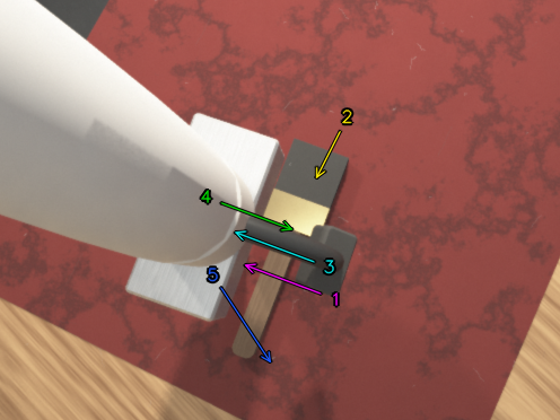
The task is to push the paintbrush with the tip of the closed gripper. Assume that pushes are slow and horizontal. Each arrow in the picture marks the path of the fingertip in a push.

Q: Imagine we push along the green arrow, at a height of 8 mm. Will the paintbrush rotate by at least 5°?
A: No.
